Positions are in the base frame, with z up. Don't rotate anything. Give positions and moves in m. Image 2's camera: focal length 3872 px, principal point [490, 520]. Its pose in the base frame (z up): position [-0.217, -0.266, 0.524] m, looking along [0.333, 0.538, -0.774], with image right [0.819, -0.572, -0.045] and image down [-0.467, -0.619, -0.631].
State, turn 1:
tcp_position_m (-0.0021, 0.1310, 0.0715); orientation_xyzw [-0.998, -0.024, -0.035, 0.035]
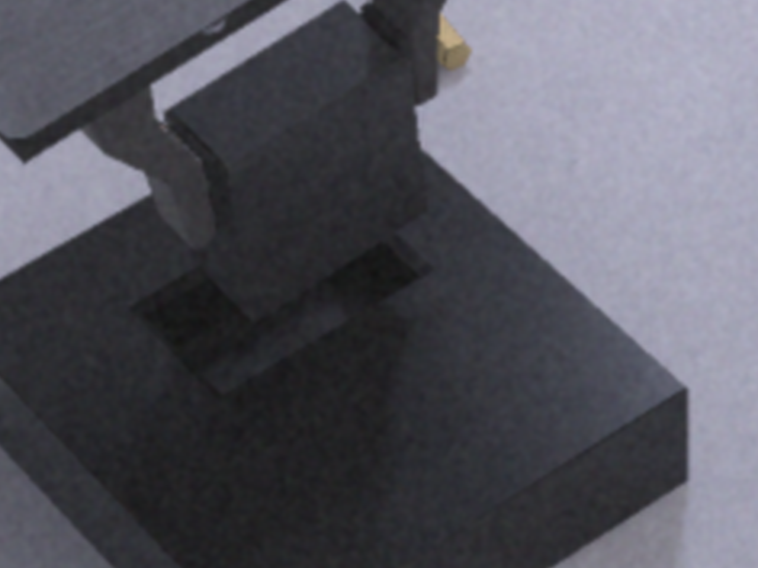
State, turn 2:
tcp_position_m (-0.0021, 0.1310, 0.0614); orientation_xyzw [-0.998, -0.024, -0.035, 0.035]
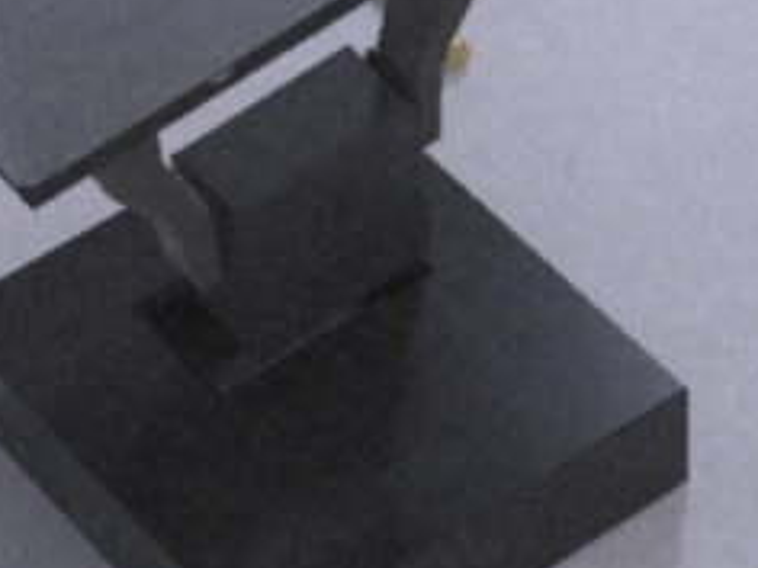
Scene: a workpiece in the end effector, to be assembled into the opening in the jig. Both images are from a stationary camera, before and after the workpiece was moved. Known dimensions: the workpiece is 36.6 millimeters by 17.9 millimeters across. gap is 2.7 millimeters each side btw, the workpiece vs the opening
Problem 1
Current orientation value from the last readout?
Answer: [-0.998, -0.024, -0.035, 0.035]

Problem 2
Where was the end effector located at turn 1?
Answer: (-0.0021, 0.1310, 0.0715)

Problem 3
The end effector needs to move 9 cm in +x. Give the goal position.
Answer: (0.0879, 0.1310, 0.0614)

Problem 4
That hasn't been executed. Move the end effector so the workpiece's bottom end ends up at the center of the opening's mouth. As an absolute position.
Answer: (-0.0072, 0.1343, 0.0595)
